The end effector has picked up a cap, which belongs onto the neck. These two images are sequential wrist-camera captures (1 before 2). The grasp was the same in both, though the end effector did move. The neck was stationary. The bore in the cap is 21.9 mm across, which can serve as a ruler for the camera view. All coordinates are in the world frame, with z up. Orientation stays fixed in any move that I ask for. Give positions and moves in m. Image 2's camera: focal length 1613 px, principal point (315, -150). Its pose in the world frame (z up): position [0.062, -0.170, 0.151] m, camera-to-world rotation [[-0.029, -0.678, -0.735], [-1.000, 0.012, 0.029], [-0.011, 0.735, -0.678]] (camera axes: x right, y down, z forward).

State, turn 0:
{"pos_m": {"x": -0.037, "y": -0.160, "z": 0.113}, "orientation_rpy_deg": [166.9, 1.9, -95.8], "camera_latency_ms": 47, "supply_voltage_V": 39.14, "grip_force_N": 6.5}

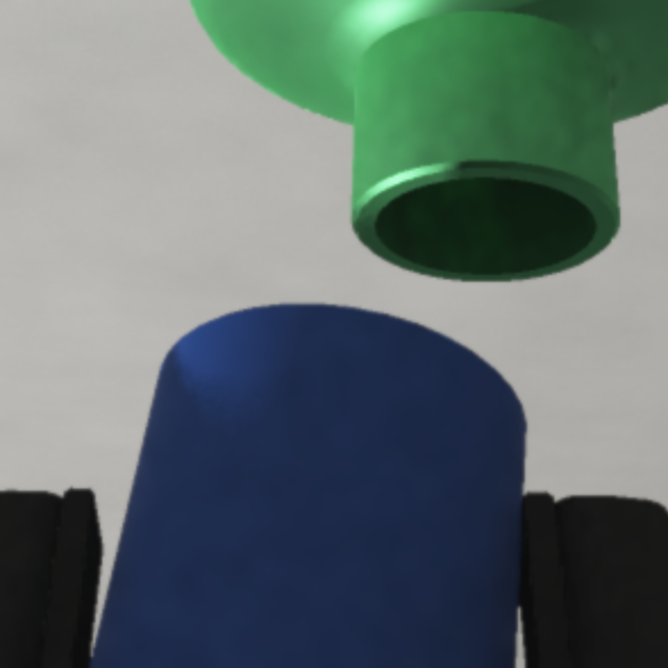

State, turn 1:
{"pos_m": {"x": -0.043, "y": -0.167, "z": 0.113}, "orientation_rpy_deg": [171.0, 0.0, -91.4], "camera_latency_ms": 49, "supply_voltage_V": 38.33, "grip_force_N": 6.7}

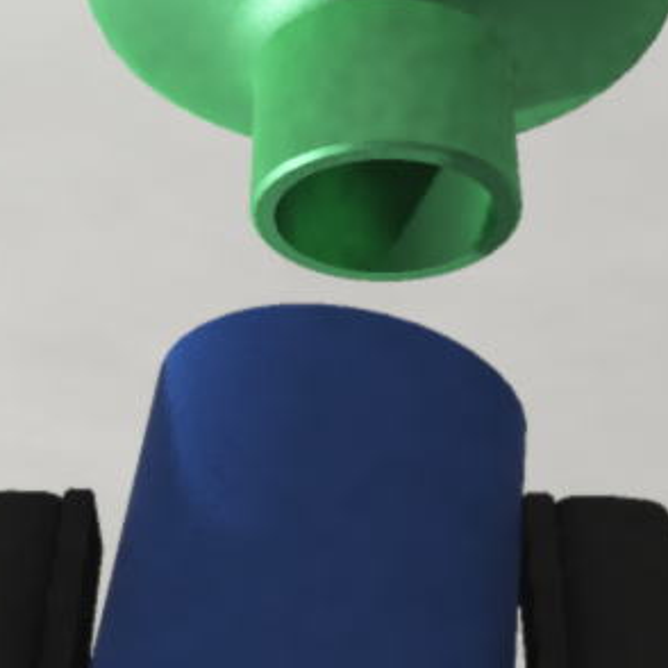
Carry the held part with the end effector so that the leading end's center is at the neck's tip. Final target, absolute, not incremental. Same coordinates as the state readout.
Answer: {"x": -0.047, "y": -0.170, "z": 0.096}
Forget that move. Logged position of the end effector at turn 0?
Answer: {"x": -0.037, "y": -0.160, "z": 0.113}
